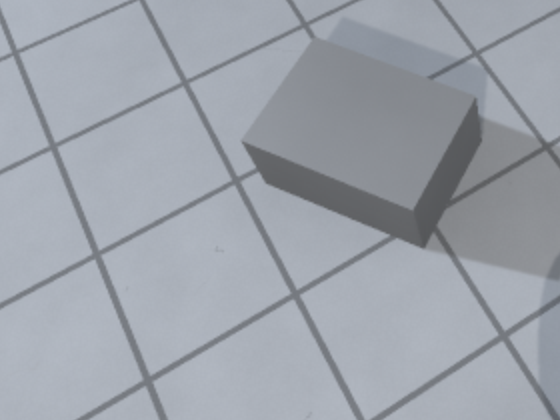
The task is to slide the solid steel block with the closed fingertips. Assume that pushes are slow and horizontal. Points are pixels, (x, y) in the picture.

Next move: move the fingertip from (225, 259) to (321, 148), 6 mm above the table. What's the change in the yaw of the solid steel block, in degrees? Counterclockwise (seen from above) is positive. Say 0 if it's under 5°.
-26
